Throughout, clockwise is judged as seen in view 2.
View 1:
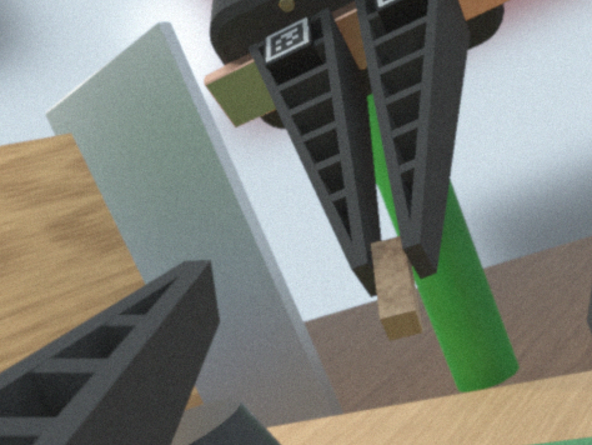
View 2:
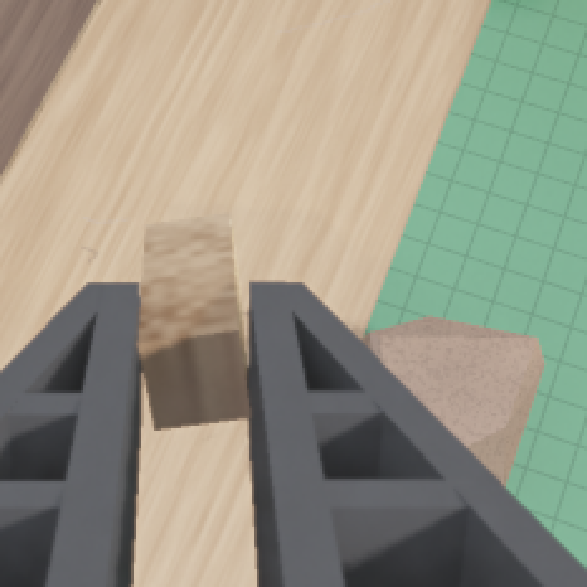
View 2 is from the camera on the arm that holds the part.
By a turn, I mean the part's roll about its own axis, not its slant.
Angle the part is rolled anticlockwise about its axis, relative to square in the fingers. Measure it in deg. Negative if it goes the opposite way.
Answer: 8
